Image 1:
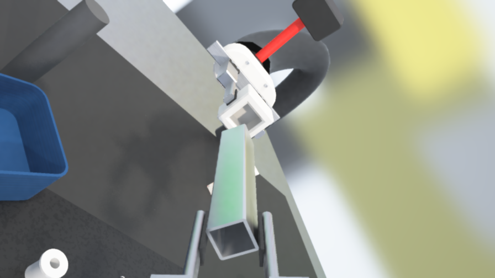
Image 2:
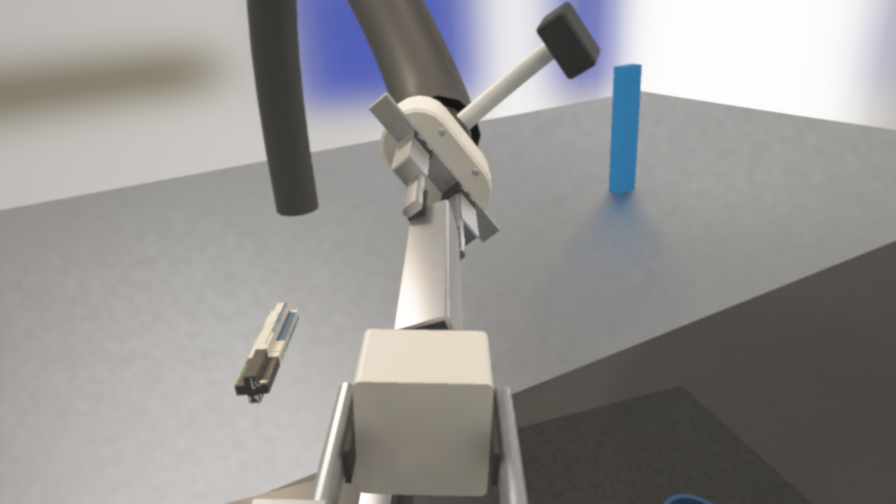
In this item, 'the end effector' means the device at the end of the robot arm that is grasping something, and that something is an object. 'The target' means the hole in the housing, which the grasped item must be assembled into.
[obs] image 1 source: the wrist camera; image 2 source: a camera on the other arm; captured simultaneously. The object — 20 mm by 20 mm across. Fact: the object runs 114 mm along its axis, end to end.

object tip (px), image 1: [237, 138]
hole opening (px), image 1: [245, 120]
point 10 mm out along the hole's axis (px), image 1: [245, 124]
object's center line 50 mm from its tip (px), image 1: [236, 171]
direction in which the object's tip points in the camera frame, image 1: [0.00, -0.42, 0.91]
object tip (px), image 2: [428, 346]
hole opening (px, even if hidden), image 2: [424, 381]
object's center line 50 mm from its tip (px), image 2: [432, 279]
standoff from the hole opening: 29 mm
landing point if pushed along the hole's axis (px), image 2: [426, 401]
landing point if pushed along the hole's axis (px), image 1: [238, 124]
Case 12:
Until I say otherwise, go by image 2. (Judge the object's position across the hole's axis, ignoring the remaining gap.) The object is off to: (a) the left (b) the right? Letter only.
b
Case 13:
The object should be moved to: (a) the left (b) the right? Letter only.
a
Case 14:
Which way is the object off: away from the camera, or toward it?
away
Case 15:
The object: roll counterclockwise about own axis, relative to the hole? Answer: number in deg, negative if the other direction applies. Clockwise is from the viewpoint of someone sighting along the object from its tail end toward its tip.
-19
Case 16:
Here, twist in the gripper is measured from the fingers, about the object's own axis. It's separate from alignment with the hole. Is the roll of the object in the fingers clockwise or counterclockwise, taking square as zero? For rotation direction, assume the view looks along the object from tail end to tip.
counterclockwise
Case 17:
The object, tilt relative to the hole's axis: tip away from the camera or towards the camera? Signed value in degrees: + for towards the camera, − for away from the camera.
0
